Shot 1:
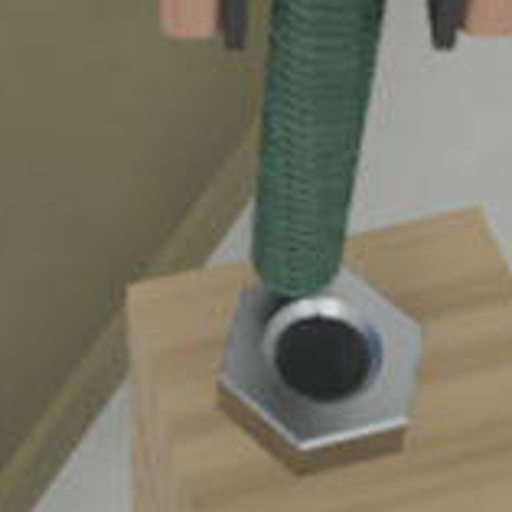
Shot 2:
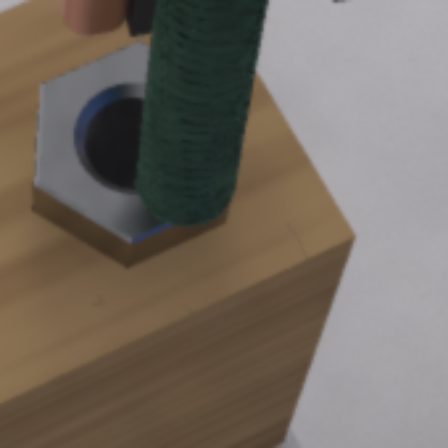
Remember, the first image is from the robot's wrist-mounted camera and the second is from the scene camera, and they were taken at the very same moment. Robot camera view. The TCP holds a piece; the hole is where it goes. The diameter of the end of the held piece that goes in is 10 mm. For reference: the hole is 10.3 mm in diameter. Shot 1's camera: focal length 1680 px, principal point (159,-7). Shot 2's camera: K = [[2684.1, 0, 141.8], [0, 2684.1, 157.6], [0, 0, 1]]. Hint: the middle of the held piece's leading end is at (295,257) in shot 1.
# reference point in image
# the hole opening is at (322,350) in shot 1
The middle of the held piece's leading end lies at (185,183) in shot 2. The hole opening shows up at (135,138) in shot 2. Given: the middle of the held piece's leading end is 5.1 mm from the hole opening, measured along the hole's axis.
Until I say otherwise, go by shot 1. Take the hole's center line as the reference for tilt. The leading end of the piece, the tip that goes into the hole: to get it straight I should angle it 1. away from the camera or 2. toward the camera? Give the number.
2
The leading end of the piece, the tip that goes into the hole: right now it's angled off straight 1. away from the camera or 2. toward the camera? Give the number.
1
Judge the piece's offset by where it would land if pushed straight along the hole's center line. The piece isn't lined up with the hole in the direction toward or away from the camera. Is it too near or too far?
Too far
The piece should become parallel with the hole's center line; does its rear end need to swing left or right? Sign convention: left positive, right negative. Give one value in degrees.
0.8
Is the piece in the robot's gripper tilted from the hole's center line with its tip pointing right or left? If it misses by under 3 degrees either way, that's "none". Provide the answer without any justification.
none
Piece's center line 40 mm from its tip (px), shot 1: (326,18)
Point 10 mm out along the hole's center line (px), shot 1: (330,298)
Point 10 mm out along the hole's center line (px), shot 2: (142,93)
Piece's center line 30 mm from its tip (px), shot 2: (207,25)
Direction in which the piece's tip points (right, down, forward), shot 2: [-0.05, 0.47, 0.88]
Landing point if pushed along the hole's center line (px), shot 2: (180,205)
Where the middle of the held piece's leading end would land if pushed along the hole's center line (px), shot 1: (292,284)
